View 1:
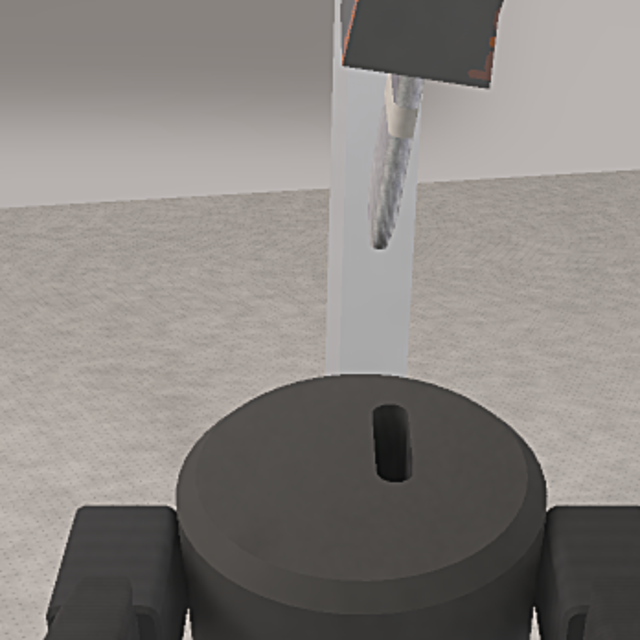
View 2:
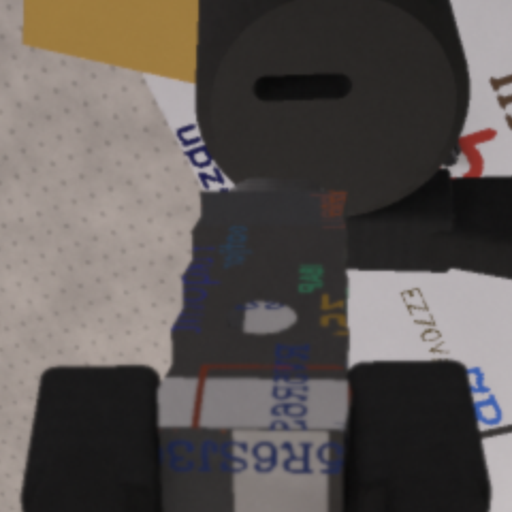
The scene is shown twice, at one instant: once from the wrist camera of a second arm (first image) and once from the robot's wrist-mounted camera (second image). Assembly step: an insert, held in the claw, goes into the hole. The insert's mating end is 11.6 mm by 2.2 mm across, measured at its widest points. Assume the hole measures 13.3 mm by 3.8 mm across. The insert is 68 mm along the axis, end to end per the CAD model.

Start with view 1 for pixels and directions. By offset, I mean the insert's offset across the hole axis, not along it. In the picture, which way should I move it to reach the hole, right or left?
right

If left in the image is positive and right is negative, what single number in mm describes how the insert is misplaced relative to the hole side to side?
+1.8 mm

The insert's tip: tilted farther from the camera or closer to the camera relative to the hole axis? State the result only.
closer

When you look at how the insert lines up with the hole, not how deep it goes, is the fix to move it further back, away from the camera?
No
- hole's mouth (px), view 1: (392, 441)
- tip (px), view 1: (377, 229)
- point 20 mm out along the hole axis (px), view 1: (396, 270)
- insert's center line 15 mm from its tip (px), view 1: (406, 70)
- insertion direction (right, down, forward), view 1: [0.00, 0.76, 0.65]
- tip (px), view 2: (278, 184)
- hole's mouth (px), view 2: (302, 87)
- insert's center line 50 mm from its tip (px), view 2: (260, 383)
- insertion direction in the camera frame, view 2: [0.00, -0.60, 0.80]
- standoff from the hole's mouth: 0.0223 m
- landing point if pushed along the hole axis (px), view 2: (274, 99)
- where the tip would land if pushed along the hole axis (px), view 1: (375, 420)
